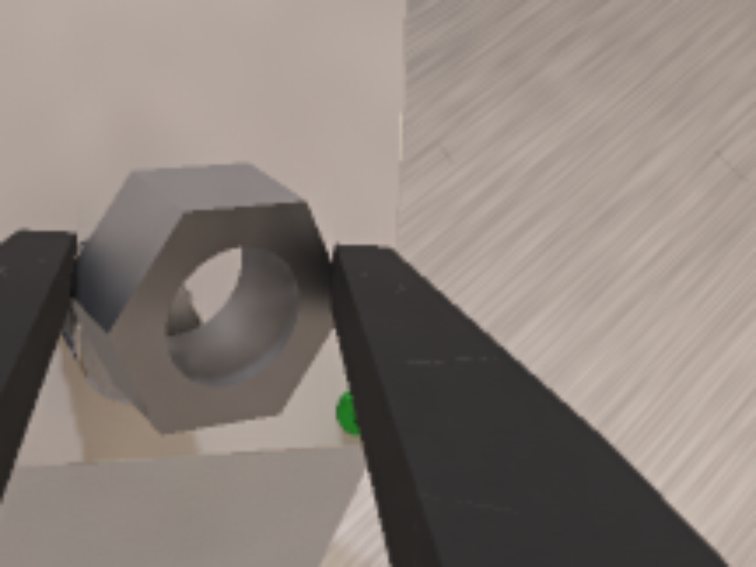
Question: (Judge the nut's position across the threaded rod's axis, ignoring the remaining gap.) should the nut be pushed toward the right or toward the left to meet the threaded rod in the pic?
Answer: toward the left

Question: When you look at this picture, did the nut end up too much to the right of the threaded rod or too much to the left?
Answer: right

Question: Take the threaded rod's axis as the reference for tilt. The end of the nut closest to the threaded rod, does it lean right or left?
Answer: It leans left.

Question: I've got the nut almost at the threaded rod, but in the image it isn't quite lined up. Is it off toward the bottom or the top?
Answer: top

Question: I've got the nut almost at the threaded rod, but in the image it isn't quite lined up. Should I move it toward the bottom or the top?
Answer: bottom

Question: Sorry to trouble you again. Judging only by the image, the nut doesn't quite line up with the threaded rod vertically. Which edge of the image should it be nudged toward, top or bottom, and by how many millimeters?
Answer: Bottom, 9.0 mm

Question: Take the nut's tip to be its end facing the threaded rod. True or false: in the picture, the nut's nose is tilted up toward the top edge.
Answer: True
